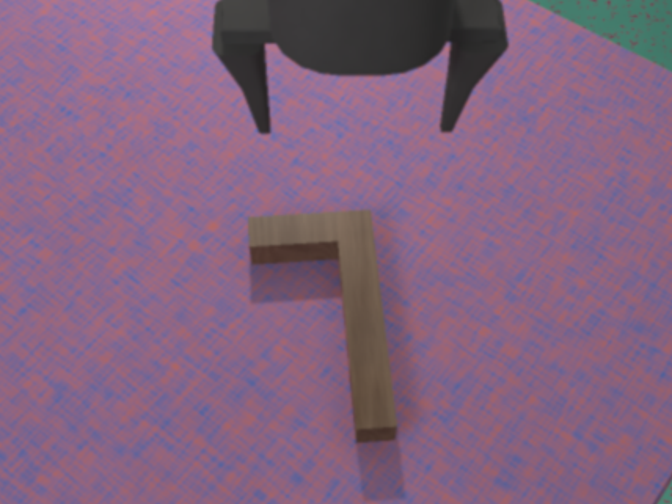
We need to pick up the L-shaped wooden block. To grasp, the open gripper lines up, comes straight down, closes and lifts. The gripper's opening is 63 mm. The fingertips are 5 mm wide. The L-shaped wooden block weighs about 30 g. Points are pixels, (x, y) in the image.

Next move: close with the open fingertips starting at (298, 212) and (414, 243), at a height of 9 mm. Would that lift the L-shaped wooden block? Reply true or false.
false
